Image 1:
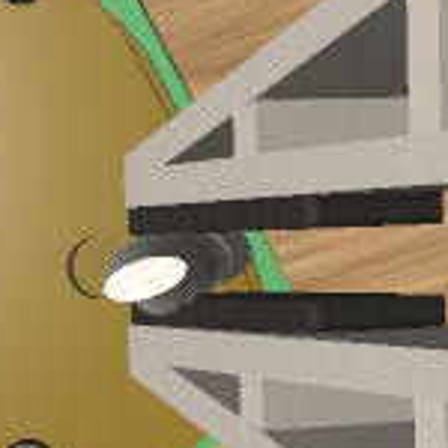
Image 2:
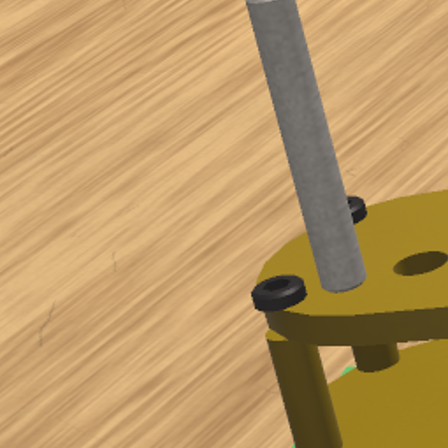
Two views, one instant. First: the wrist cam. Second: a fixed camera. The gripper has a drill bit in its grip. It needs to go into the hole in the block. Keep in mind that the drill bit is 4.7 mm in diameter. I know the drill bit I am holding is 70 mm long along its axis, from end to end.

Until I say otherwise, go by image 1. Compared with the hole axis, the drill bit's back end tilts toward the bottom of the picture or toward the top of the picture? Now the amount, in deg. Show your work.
Leading end at x=224, y=252
50 mm back along its center line: x=176, y=268
If it were straight, that would be at x=173, y=264
The difference has a component of 4.4 px toward the bottom of the picture
At about 15.45 px/mm, that's 4.4 / 15.45 = 0.3 mm
Its back end leans asin(0.3 / 50) = 0° that way
=> 0 degrees
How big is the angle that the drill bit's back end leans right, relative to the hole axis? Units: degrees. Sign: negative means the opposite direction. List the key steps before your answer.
Leading end at x=224, y=252
50 mm back along its center line: x=176, y=268
If it were straight, that would be at x=173, y=264
The difference has a component of 2.8 px right
At about 15.69 px/mm, that's 2.8 / 15.69 = 0.2 mm
Its back end leans asin(0.2 / 50) = 0° that way
=> 0
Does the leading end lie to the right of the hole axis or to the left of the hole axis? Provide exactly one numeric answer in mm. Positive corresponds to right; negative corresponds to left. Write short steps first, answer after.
Leading end at x=224, y=252, hole at x=99, y=266
Gap along the axis ≈ 3.0 mm
Pushed straight in, it lands at x=227, y=252
Its miss has a component of 127.1 px right
Scale that way ≈ 11.14 px/mm
Offset = 127.1 / 11.14 = 11.4 mm
=> 11.4
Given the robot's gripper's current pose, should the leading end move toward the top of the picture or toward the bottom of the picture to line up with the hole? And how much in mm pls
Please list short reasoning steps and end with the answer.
Leading end at x=224, y=252, hole at x=99, y=266
Gap along the axis ≈ 3.0 mm
Pushed straight in, it lands at x=227, y=252
Its miss has a component of 15.3 px toward the top of the picture
Scale that way ≈ 10.99 px/mm
Offset = 15.3 / 10.99 = 1.4 mm
=> 1.4 mm down
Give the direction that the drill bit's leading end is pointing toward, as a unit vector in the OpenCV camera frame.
[0.28, -0.08, 0.96]
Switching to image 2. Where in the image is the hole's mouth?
x=420, y=263
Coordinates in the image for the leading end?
x=345, y=284
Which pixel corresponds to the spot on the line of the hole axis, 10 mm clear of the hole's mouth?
x=399, y=174
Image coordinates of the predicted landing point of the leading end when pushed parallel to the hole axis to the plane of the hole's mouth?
x=351, y=311
